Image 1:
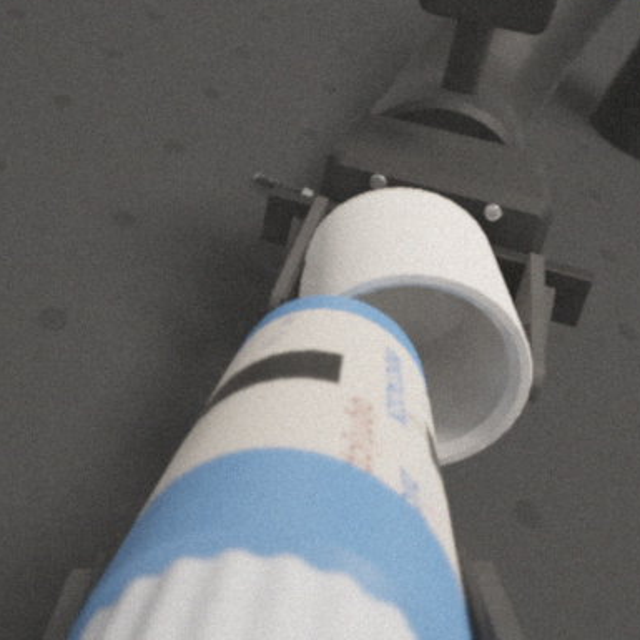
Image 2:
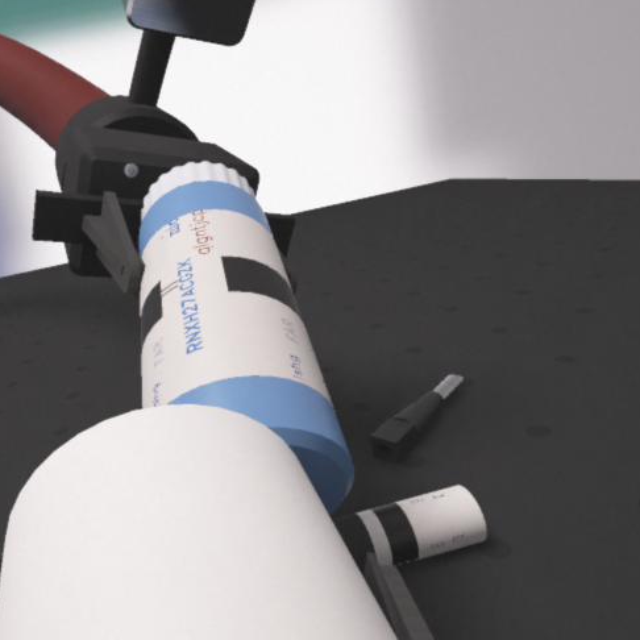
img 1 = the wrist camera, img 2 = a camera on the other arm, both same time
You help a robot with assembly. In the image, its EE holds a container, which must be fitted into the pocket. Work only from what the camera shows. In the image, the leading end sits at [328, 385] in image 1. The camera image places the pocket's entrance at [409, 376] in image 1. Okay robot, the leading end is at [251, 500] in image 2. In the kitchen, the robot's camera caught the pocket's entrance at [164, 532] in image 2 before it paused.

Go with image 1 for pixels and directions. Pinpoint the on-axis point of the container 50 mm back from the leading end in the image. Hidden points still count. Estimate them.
[304, 515]
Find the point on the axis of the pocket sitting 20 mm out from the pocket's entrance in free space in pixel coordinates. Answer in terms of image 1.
[418, 442]
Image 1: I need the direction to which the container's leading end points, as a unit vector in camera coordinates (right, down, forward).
[0.13, -0.06, 0.99]
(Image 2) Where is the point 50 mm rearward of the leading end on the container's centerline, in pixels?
[218, 319]
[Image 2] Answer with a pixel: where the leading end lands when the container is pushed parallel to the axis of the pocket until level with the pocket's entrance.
[261, 524]
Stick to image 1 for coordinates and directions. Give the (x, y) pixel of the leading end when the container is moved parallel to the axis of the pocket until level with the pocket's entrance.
[329, 368]
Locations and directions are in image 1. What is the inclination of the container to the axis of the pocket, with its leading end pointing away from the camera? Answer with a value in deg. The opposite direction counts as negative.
18
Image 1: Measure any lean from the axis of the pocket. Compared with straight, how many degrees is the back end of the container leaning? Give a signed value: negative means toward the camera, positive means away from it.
-18°
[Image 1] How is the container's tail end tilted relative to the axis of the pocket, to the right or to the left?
left
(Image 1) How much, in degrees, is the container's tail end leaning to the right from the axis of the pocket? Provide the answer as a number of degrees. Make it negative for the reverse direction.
-2
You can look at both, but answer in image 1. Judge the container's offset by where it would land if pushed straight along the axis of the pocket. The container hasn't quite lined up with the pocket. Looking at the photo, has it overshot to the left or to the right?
It has overshot to the left.
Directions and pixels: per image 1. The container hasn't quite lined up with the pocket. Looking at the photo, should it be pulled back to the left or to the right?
It should be pulled back to the right.
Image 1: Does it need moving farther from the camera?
Yes.
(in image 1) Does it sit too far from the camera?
No.
